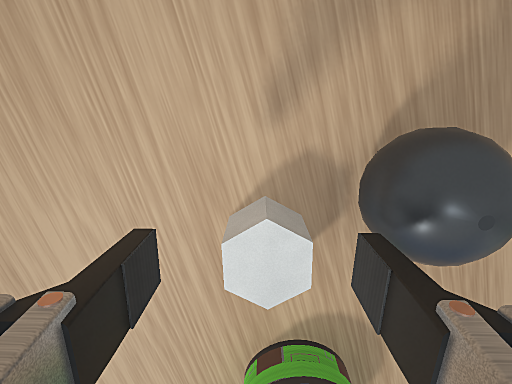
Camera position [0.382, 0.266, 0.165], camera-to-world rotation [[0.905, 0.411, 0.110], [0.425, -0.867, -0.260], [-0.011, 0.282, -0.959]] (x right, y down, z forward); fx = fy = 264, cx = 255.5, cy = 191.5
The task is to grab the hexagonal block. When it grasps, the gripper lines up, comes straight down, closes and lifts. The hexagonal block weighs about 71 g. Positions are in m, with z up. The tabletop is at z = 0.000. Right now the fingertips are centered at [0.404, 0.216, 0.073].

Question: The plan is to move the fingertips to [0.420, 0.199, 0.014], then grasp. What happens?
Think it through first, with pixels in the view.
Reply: Open fingertips: [208, 240] and [330, 242]
Their height above the table: 0.014 m
Way in: clear.
The fingers overlap it by 0.026 m from their tips.
Width at the pads: 0.048 m
Once gripped, the pads press on it head-on.
Weight: about 71 g
Center of mass: [266, 248], 0.002 m horizontally from the middle of where it's gripped
The pads can hold that.
Answer: It's held firmly, and lifts cleanly.

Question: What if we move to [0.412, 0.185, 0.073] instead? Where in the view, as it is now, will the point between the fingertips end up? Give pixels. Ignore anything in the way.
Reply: [241, 324]

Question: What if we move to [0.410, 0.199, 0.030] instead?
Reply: [253, 247]
